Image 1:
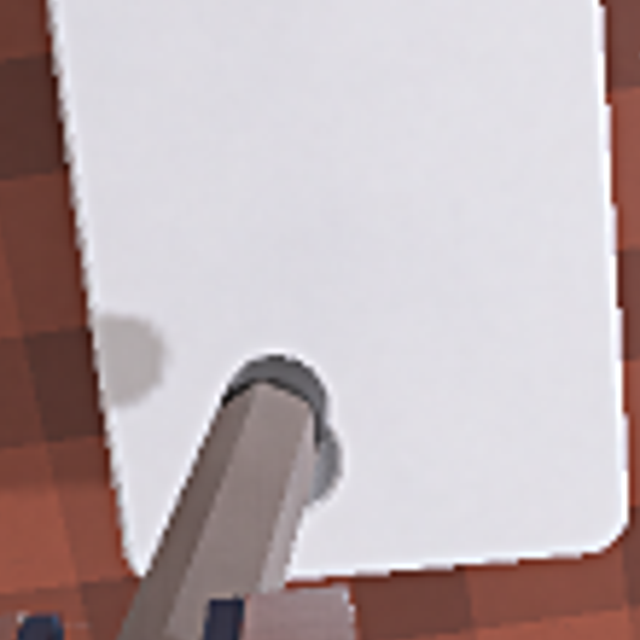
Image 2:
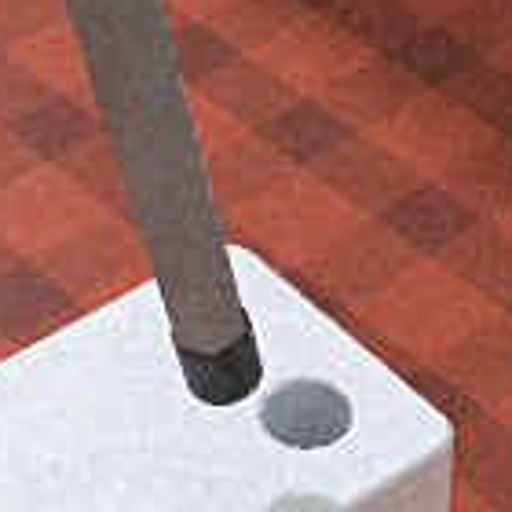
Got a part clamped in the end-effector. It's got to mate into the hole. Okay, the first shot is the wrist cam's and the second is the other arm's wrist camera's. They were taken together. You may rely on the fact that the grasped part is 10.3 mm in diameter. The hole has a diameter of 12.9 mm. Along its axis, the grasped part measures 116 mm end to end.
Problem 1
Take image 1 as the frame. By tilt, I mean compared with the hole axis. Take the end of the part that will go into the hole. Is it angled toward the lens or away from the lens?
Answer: Away from the lens
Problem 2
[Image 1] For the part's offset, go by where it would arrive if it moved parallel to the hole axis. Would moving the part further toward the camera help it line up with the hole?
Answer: No
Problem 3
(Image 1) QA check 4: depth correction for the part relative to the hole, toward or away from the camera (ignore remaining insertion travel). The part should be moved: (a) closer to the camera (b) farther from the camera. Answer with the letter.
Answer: b
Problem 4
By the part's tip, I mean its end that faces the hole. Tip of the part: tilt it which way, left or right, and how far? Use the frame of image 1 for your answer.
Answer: 4° to the left
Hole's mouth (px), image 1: (276, 460)
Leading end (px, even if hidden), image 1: (276, 404)
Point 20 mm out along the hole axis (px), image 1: (272, 549)
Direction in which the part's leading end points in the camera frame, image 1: [0.00, -0.23, 0.97]
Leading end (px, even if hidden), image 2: (225, 378)
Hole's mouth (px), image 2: (307, 412)
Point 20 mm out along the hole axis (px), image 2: (303, 303)
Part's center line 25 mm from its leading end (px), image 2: (188, 251)
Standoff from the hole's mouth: 12.9 mm
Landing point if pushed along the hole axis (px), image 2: (231, 446)
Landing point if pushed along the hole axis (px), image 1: (279, 352)
